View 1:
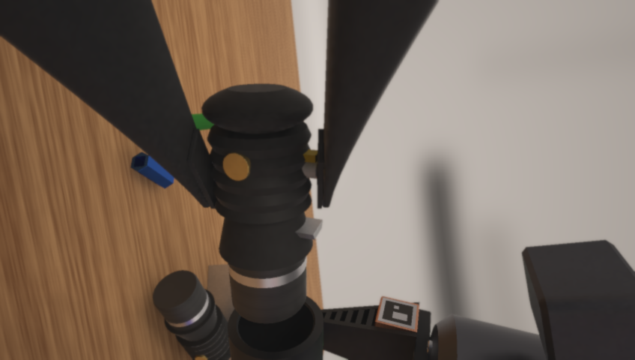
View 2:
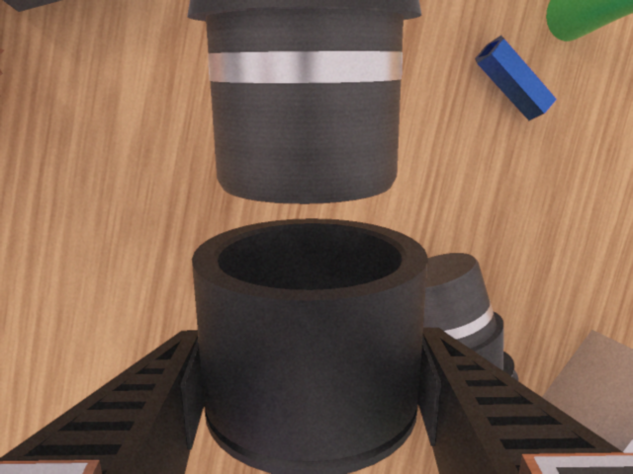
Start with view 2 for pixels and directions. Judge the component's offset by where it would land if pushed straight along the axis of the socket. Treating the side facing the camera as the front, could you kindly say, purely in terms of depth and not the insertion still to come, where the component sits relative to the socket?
Behind it
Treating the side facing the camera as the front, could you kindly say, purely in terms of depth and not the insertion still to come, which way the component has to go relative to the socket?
Toward the front
